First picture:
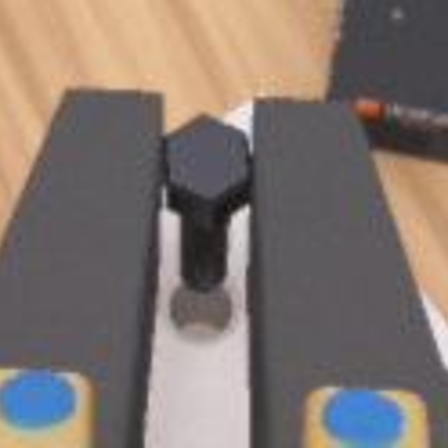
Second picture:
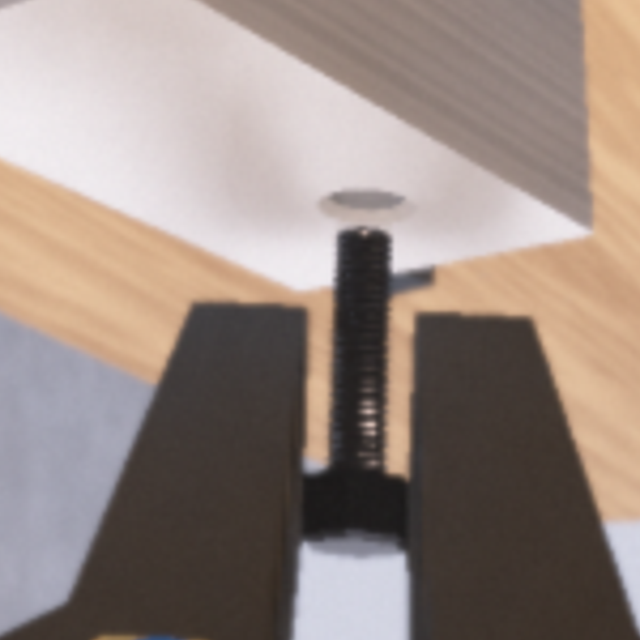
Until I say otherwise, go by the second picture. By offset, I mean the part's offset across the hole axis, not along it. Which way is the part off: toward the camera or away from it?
Away from the camera, 3 mm.
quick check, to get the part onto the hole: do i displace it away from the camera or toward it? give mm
toward the camera, 3 mm
